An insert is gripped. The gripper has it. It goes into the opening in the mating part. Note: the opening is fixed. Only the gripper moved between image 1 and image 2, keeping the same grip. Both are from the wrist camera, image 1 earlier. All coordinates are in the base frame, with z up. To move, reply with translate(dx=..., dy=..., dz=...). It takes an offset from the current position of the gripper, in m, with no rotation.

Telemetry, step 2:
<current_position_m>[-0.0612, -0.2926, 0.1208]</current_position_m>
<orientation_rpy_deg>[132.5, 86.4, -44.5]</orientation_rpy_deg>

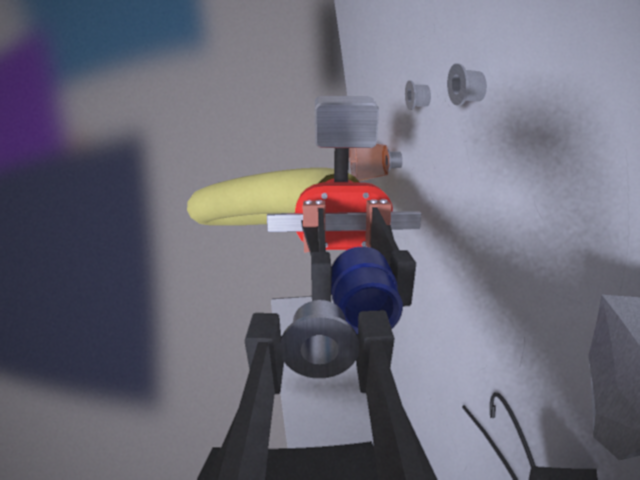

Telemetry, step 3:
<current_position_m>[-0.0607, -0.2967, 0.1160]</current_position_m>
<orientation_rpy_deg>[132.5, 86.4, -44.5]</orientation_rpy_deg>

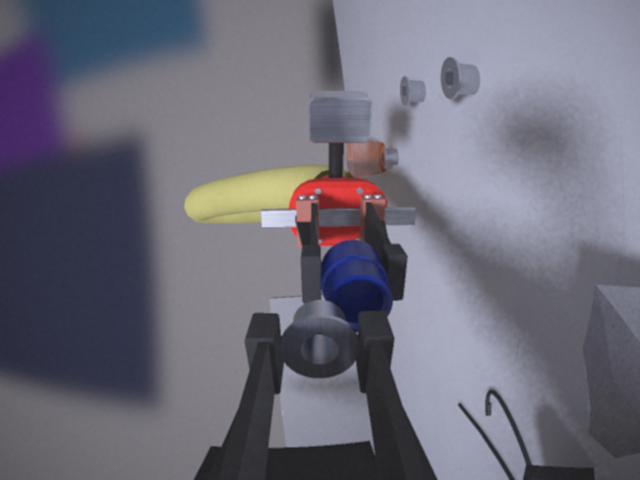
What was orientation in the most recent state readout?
[132.5, 86.4, -44.5]
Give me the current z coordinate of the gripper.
0.1160
